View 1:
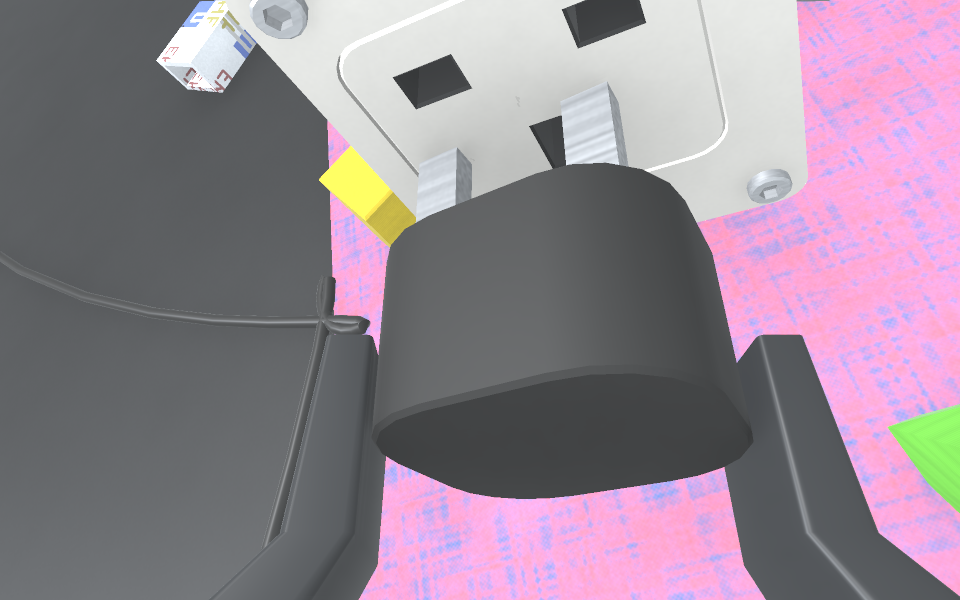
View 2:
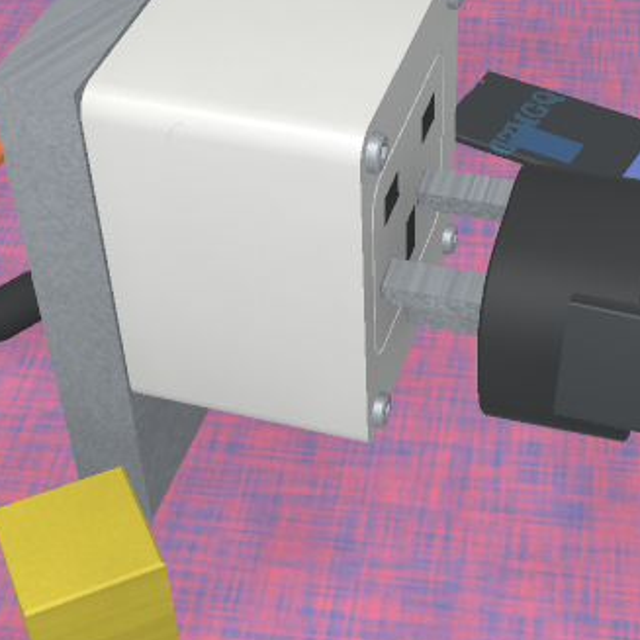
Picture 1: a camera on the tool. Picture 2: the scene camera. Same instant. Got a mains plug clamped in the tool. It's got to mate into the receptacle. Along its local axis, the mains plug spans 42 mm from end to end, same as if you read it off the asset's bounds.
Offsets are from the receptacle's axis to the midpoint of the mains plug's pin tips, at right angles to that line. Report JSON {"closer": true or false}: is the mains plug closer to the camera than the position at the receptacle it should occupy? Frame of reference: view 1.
{"closer": false}

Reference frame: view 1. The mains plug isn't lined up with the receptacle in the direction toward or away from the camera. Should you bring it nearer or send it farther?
Nearer

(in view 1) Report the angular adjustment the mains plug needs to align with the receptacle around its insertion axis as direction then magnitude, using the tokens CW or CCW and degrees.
CW 5.7

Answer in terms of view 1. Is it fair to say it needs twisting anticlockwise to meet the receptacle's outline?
No

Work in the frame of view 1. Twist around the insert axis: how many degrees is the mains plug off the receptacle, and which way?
5.7°, counterclockwise
